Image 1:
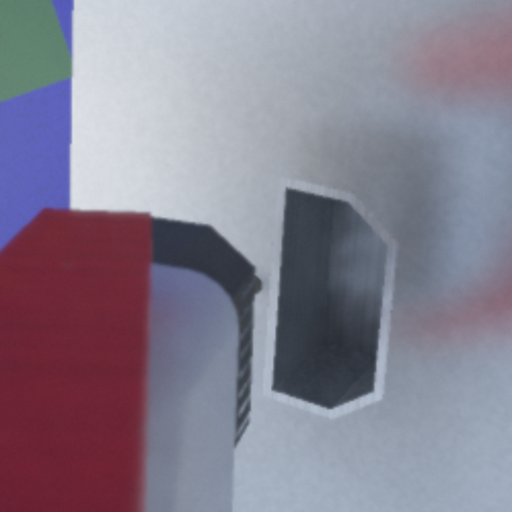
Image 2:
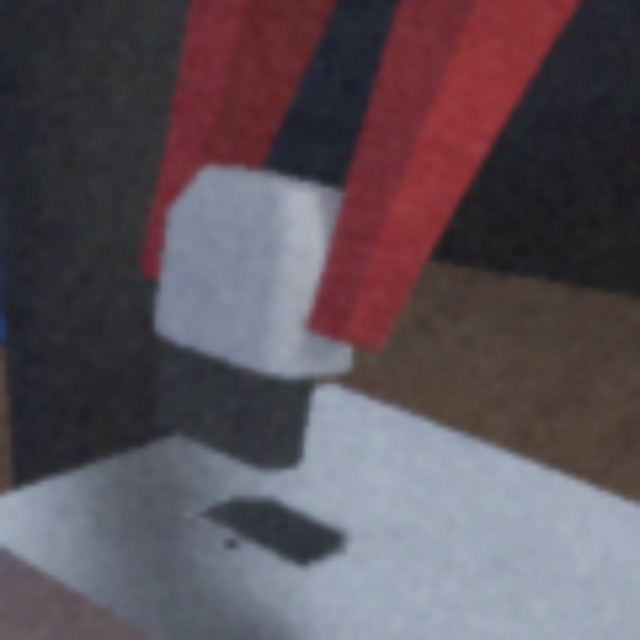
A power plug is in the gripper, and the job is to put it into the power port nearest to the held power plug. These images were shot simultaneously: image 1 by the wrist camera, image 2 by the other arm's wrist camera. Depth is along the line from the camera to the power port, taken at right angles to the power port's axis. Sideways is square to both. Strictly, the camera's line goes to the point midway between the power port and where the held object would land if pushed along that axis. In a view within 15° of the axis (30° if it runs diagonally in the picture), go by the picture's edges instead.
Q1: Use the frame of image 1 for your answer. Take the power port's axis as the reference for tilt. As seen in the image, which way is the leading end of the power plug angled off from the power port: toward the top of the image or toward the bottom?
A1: top
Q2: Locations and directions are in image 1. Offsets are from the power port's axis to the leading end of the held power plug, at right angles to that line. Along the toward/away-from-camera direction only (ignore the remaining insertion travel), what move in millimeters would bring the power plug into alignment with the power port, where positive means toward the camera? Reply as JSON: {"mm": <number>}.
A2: {"mm": 3}
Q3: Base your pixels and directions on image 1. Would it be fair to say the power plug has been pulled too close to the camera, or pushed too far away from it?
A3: pushed
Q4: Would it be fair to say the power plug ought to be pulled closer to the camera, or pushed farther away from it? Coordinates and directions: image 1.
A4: pulled
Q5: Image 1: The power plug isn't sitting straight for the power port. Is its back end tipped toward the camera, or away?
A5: Toward
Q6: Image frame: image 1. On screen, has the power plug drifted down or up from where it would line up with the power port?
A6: Up
